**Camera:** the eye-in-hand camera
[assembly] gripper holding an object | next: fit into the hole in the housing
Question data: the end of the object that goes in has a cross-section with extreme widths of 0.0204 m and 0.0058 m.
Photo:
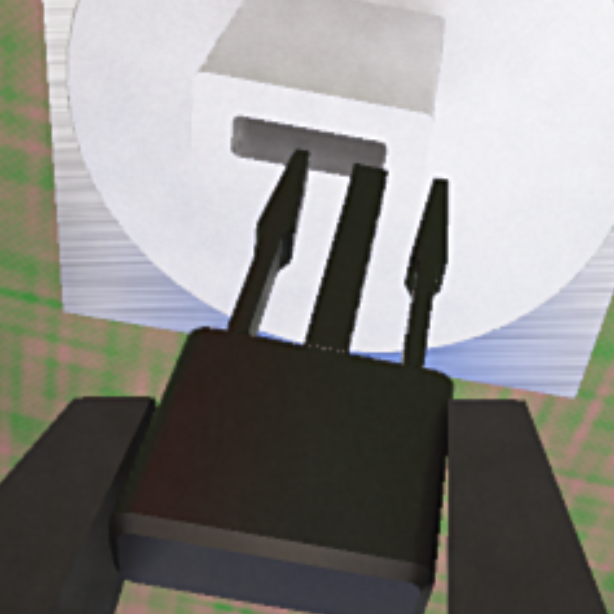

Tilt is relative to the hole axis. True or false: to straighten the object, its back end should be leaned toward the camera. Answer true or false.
true
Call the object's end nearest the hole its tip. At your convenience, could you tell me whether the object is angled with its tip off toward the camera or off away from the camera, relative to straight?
Toward
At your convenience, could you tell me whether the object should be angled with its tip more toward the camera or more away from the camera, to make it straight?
Away
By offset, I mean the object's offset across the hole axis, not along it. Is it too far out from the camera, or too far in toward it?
Too far in toward the camera, 8.4 mm.
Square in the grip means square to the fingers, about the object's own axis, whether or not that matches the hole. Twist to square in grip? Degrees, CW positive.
-10.4°
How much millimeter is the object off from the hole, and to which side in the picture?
8.4 mm to the right
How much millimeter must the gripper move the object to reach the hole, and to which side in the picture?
8.4 mm to the left
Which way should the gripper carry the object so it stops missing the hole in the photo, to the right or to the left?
It should carry it to the left.
